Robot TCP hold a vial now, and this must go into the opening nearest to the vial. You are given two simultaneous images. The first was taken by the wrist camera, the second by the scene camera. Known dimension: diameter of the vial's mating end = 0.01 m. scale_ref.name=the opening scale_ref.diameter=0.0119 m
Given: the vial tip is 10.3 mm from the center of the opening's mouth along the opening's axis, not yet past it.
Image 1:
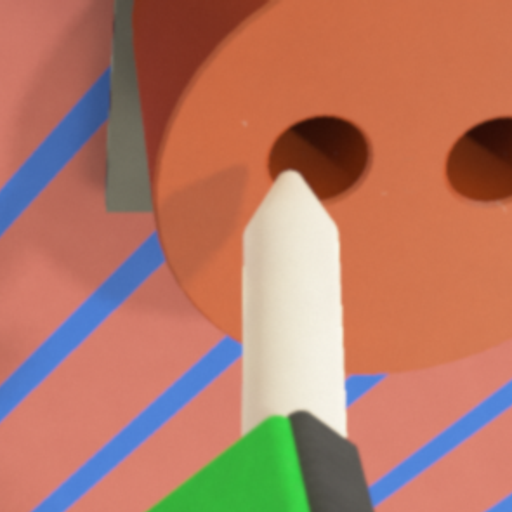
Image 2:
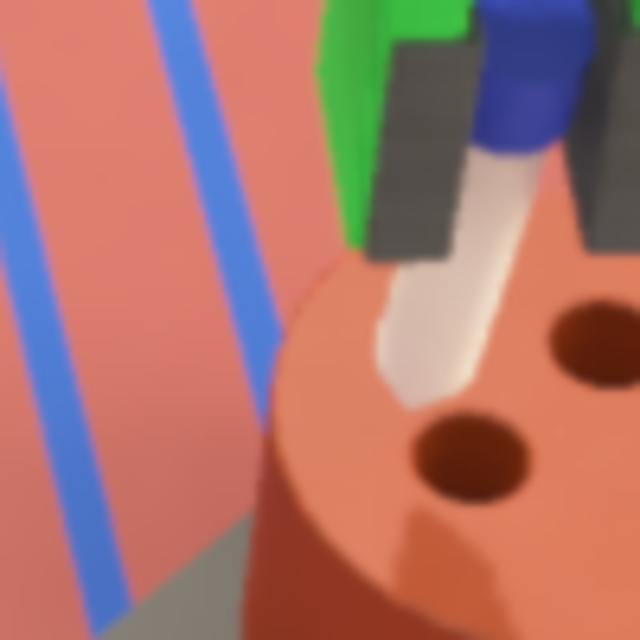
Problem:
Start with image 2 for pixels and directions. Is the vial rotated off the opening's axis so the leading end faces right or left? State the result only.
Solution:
left

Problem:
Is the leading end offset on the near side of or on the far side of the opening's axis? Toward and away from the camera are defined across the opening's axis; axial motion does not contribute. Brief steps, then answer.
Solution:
Image 2: leading end at [411, 397], opening at [471, 456]
Image 1: leading end at [289, 179], opening at [318, 162]
Let g be the gap along the axis, d the offset away from image 2's camera, and s the offset to the right in image 2
s ≈ -6.8 mm
In image 2 it looks 4.8 mm out along the axis: 0.62 g + 0.78 d + 0.01 s = 4.8
In image 1 it looks -3.5 mm across the axis (right is positive): 0.97 d + 0.24 s = -3.5
Solving: g = 10.3 mm, d = -1.9 mm
Answer: near side

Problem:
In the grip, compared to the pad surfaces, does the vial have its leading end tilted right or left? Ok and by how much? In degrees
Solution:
left, 1 degree

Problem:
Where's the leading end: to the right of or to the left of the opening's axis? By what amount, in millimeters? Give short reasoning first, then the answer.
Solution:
Leading end at [411, 397], opening at [471, 456]
Gap along the axis ≈ 10.3 mm
Pushed straight in, it lands at [401, 459]
Its miss has a component of 68.1 px left
Scale that way ≈ 9.99 px/mm
Offset = 68.1 / 9.99 = 6.8 mm
Answer: left, 6.8 mm

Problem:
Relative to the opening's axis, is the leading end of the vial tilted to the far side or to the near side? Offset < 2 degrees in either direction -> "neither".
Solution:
far side

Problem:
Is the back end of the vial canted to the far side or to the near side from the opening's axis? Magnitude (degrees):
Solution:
near side, 10 degrees
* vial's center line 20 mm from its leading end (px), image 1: [291, 315]
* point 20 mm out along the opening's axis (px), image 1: [345, 267]
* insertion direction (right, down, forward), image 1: [-0.05, -0.72, 0.69]
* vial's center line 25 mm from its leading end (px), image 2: [450, 276]
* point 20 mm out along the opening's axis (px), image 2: [493, 332]
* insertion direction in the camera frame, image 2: [0.03, 0.65, 0.76]
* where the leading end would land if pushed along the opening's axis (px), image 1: [277, 127]
